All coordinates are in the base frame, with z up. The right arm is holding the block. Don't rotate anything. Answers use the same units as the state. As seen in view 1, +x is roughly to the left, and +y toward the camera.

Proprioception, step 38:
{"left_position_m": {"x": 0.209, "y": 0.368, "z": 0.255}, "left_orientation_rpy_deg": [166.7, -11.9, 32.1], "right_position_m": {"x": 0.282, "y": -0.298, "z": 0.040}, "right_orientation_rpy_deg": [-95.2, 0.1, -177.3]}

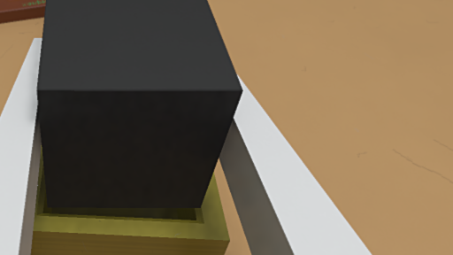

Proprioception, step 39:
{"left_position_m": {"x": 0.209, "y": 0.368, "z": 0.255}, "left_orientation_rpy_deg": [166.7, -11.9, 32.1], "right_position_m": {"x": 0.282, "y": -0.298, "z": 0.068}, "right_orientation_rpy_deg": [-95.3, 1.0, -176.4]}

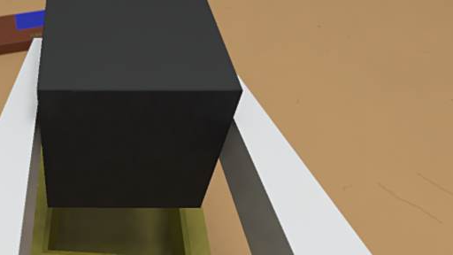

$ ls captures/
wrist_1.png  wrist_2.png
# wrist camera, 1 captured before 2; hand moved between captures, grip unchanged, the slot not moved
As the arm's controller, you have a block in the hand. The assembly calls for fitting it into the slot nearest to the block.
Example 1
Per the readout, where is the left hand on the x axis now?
0.209 m
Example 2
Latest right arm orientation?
[-95.3, 1.0, -176.4]
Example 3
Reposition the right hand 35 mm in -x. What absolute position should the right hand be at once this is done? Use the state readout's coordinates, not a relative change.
{"x": 0.247, "y": -0.298, "z": 0.068}
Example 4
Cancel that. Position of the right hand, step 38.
{"x": 0.282, "y": -0.298, "z": 0.040}
